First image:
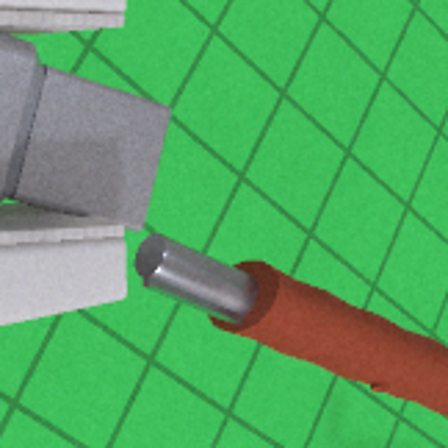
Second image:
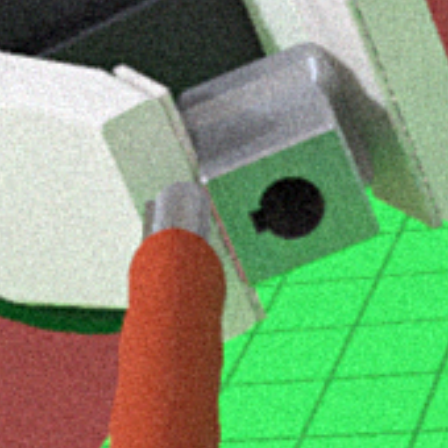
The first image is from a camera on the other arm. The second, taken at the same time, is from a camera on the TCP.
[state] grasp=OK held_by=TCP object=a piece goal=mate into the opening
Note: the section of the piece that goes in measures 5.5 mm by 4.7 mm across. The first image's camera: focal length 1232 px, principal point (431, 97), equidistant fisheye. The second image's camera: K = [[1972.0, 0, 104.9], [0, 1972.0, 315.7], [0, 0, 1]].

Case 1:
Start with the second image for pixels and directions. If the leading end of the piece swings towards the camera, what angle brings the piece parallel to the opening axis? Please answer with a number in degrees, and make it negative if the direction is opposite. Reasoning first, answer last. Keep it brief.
Leading end at (183, 204)
30 mm back along its center line: (167, 410)
If it were straight, that would be at (200, 343)
The difference has a component of 62.2 px away from the camera
At about 12.95 px/mm, that's 62.2 / 12.95 = 4.8 mm
Its tail end leans asin(4.8 / 30) = 9° that way, so its leading end points towards the camera
=> -9
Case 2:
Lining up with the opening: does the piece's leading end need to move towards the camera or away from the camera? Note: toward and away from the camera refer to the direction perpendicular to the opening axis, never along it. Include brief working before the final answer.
The second image: leading end at (183, 204), opening at (291, 208)
The first image: leading end at (149, 255), opening at (133, 166)
Let g be the gap along the axis, d the offset away from the second image's camera, and s the offset to the right in the second image
s ≈ -8.9 mm
In the second image it looks -2.7 mm out along the axis: 0.34 g + 0.94 d + 0.07 s = -2.7
In the first image it looks 3.8 mm out along the axis: 0.89 g - 0.45 d - 0.12 s = 3.8
Solving: g = 1.7 mm, d = -2.8 mm
=> away
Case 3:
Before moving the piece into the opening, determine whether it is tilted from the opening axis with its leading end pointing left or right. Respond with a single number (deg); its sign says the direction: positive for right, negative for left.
+6
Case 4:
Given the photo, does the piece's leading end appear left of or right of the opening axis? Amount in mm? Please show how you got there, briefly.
Leading end at (183, 204), opening at (291, 208)
Gap along the axis ≈ 1.6 mm
Pushed straight in, it lands at (182, 198)
Its miss has a component of 104.9 px left
Scale that way ≈ 11.8 px/mm
Offset = 104.9 / 11.8 = 8.9 mm
=> 8.9 mm left
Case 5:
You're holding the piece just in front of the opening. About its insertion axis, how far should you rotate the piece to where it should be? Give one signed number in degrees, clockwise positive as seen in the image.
-19°
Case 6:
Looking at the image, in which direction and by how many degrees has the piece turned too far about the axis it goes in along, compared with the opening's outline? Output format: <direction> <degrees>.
clockwise 19
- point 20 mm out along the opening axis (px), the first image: (289, 211)
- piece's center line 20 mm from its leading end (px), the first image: (286, 314)
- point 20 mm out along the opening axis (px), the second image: (315, 294)
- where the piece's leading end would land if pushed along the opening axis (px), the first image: (135, 251)
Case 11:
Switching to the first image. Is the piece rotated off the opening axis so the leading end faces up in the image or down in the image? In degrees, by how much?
8° up
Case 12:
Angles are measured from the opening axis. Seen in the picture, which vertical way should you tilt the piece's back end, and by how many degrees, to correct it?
Up, 8°
